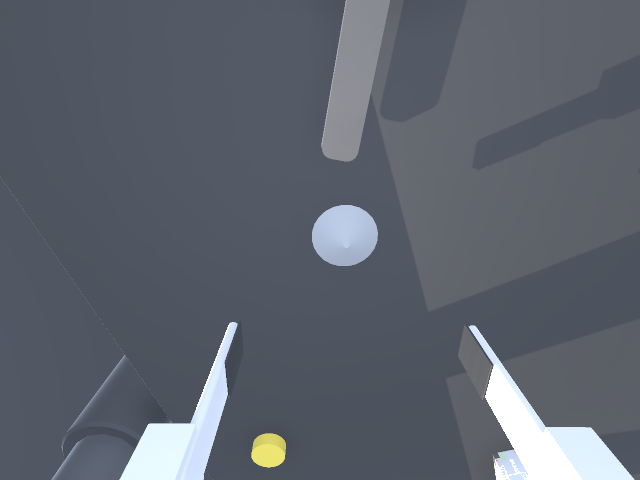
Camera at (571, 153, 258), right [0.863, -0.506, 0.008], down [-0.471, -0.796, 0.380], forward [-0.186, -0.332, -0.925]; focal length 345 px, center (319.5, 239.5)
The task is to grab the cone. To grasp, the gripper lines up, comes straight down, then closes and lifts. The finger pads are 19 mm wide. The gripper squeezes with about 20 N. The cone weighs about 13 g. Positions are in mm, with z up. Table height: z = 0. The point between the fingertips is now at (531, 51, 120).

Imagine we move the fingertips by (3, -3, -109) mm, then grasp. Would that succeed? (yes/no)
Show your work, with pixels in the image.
Open fingertips: (276, 249) and (412, 251)
Their height above the table: 11 mm
Way in: clear.
The fingers overlap it by 6 mm from their tips.
They meet a corner or a slope.
That's too steep for friction to hold.
Answer: no

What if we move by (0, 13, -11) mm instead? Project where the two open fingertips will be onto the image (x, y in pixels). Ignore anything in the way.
(232, 304) and (442, 307)

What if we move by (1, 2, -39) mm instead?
(255, 291) and (435, 294)
